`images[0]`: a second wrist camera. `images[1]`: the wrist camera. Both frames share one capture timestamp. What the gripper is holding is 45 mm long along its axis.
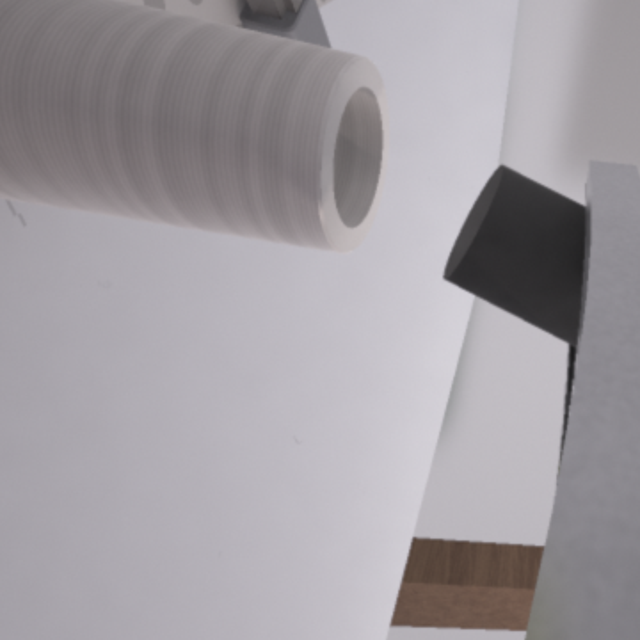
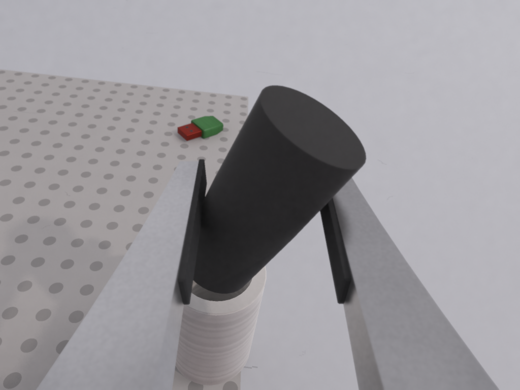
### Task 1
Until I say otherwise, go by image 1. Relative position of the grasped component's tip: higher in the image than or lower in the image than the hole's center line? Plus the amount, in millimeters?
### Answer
6.3 mm lower
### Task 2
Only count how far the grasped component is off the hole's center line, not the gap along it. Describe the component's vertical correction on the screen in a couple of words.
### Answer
Move it up
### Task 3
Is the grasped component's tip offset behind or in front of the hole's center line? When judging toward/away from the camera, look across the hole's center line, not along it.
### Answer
In front
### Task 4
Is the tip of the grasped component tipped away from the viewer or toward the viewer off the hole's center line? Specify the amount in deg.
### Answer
12 degrees toward
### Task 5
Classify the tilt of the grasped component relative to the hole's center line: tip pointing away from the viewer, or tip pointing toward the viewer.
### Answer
Toward
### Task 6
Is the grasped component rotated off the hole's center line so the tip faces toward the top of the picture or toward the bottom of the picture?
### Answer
Up
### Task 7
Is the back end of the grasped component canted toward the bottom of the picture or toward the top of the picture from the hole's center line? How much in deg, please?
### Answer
18 degrees down
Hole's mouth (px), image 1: (361, 159)
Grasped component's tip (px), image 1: (472, 221)
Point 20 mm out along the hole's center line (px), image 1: (486, 183)
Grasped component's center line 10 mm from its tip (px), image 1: (530, 251)
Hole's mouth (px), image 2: (217, 269)
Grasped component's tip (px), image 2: (216, 259)
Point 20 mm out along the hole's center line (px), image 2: (220, 225)
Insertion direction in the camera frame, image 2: [-0.12, 0.75, 0.65]
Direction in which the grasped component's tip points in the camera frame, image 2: [-0.48, 0.66, 0.58]
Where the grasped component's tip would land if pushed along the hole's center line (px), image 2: (213, 302)
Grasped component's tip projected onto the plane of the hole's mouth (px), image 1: (332, 196)
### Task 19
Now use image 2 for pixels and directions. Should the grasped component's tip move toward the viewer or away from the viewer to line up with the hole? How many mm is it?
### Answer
11.7 mm away
